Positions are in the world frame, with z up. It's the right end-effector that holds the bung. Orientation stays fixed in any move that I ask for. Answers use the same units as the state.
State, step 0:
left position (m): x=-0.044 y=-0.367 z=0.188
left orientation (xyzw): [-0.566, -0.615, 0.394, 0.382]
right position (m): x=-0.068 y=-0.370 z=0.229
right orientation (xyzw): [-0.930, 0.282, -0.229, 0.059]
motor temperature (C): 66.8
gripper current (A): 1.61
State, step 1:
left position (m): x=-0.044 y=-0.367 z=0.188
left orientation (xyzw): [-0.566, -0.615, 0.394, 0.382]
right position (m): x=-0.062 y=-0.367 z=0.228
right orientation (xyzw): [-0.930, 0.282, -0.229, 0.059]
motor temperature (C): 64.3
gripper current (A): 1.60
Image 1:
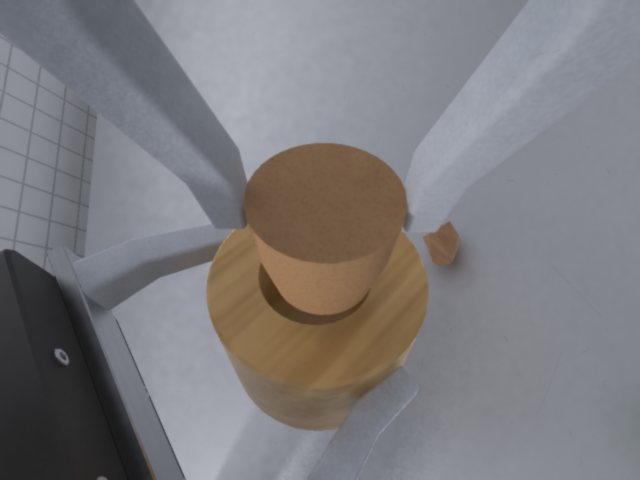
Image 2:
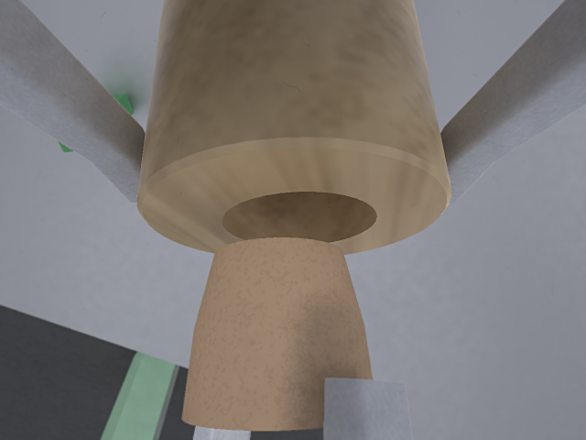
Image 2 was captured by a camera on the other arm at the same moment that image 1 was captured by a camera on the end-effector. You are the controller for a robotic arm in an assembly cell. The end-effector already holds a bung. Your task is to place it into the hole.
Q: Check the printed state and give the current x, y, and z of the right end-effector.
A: x=-0.062 y=-0.367 z=0.228

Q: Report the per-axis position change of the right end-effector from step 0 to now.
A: x=0.006 y=0.003 z=-0.001

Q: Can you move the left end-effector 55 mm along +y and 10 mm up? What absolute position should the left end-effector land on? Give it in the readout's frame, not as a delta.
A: x=-0.044 y=-0.312 z=0.198

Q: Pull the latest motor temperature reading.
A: 64.3 C
